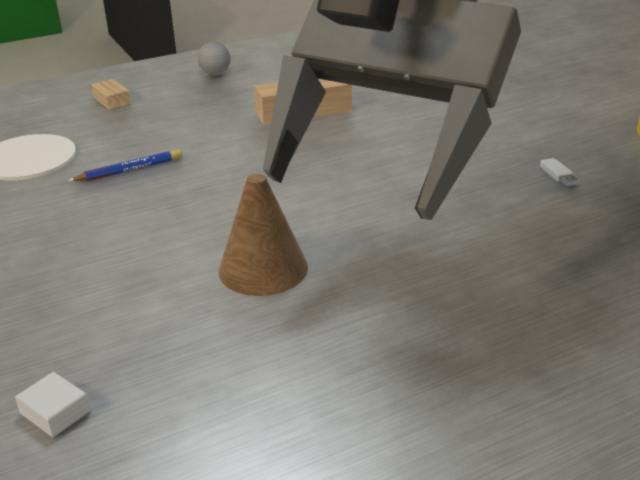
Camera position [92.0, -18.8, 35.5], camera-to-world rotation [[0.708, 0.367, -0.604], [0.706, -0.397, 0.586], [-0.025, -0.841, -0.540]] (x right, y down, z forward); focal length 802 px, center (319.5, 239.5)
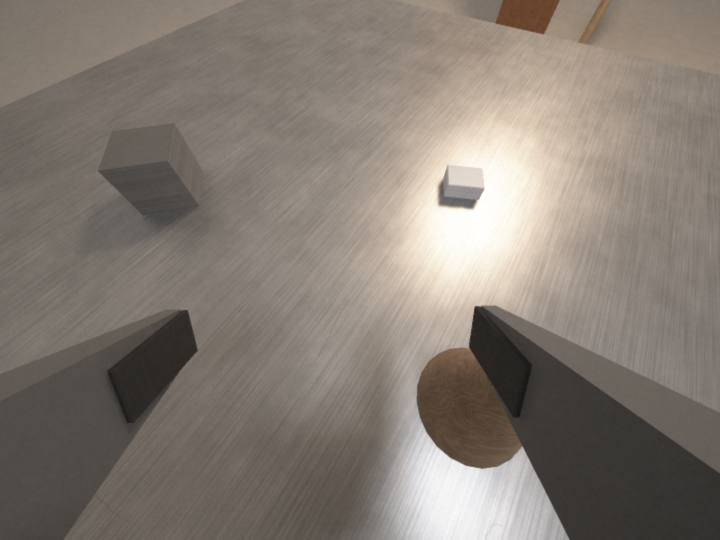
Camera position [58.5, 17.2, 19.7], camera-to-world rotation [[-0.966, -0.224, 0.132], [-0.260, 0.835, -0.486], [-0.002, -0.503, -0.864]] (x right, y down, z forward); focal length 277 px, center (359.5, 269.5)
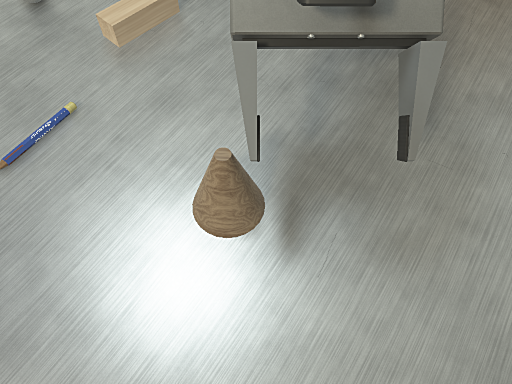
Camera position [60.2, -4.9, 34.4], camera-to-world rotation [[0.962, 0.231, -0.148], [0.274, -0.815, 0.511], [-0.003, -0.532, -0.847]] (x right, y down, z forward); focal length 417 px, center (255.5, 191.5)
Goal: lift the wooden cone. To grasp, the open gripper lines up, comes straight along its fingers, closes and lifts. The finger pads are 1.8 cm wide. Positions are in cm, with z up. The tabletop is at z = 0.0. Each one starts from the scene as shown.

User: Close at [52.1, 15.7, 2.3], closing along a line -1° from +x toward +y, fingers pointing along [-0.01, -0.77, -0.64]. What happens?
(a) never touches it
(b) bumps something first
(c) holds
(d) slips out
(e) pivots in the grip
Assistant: d

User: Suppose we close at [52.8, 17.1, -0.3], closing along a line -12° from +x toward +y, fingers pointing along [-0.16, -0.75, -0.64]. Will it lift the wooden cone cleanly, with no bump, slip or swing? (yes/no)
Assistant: no

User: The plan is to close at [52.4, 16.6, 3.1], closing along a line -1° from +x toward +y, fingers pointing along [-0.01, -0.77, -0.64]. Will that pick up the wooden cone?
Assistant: No.

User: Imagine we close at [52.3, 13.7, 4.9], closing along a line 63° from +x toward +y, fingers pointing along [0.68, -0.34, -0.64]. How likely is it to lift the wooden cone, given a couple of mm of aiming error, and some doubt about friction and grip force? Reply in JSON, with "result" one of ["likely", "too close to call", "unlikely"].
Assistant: {"result": "likely"}

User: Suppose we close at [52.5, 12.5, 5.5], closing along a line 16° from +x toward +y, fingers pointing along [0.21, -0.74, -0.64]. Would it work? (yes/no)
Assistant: yes
